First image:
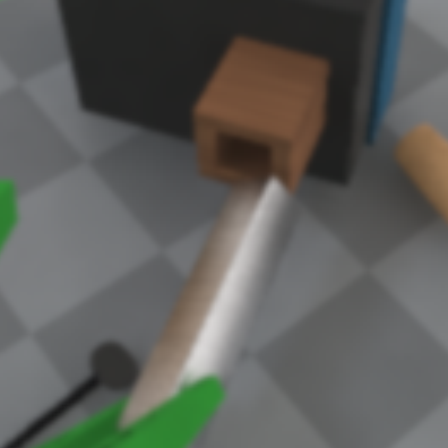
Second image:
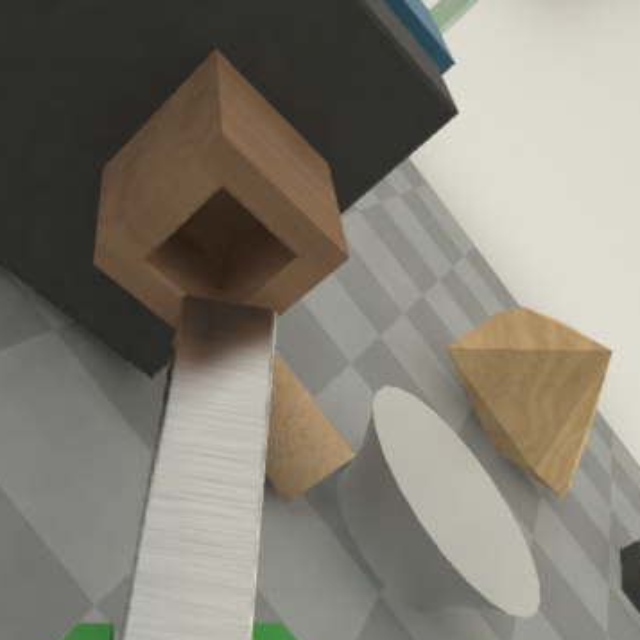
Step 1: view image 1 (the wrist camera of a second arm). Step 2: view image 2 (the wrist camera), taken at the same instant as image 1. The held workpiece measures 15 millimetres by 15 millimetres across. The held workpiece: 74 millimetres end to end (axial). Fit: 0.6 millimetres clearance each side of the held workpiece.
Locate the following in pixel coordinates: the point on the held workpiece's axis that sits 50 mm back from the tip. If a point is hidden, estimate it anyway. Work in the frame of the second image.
[188, 595]
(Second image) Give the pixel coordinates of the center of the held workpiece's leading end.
[222, 340]
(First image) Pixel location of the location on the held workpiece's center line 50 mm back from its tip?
[192, 362]
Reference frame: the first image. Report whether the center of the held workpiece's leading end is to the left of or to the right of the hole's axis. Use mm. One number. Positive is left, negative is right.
-10.7
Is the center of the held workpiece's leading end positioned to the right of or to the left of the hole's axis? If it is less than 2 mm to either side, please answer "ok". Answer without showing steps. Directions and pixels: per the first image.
Right
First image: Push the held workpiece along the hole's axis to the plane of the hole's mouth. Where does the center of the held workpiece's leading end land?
[272, 186]
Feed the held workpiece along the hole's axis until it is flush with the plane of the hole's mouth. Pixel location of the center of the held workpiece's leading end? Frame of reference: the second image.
[221, 329]
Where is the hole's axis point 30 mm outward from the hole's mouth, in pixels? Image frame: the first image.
[199, 246]
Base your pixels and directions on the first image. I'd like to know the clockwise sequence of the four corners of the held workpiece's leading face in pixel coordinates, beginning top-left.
[233, 180], [272, 177], [304, 209], [265, 211]
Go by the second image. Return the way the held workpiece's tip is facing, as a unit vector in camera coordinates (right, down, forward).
[0.11, -0.76, 0.63]
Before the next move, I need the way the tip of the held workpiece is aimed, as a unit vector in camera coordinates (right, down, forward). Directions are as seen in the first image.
[0.34, -0.77, 0.54]
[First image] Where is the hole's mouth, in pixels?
[242, 158]
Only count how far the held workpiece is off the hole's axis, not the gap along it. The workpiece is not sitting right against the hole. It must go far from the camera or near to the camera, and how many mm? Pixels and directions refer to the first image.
Near to the camera, by 6.0 mm.
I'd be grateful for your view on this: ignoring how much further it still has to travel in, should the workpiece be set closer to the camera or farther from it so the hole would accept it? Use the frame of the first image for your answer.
closer
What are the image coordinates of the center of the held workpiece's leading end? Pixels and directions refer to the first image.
[269, 194]
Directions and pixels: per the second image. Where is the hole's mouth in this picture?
[221, 260]
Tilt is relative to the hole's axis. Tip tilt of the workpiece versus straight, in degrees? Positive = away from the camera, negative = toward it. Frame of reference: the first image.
-8°
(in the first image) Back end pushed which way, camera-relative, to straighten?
Toward the camera.
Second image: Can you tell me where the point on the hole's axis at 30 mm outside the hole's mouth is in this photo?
[229, 382]
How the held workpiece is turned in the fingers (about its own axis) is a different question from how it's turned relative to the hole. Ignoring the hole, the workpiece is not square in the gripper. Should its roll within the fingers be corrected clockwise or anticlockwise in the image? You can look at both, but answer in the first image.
Anticlockwise
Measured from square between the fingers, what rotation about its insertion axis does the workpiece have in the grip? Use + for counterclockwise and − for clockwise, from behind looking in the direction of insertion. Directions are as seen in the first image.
-7°
